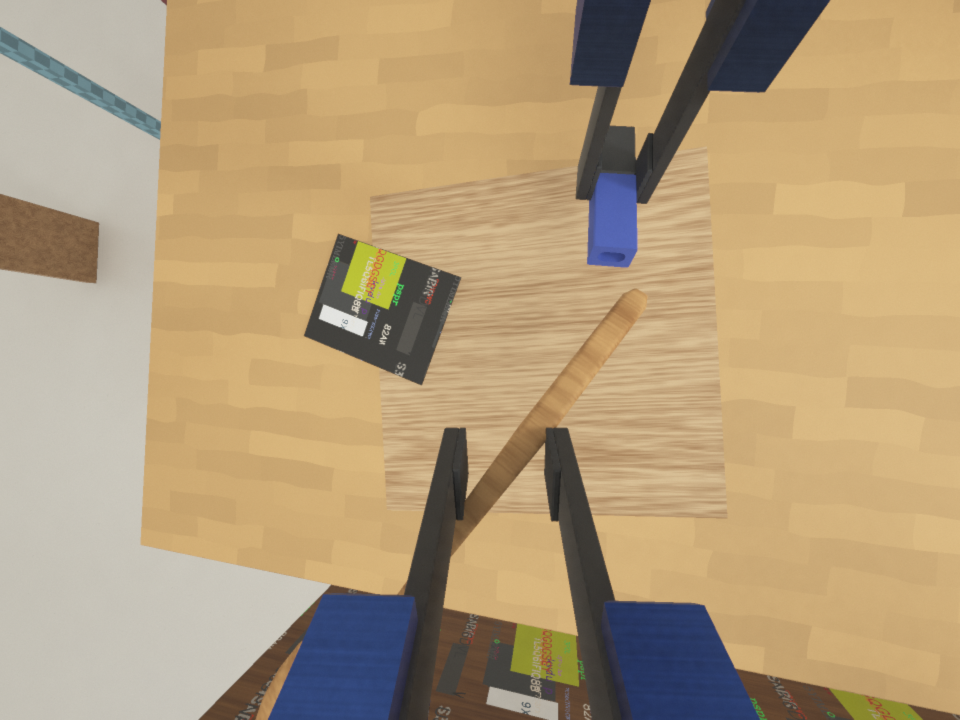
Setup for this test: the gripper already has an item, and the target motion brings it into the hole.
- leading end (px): (640, 293)
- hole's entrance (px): (611, 257)
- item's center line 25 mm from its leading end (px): (598, 347)
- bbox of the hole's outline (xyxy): [597, 252, 625, 262]
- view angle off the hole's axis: 53.9°
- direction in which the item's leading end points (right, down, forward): [0.63, -0.73, 0.26]
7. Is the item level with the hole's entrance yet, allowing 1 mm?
no
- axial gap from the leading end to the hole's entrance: 22 mm
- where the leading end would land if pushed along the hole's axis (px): (638, 238)
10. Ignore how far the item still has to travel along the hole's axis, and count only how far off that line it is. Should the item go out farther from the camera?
Yes
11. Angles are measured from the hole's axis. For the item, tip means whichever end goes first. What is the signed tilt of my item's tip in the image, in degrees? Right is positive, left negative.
30.4°
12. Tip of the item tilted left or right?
Right
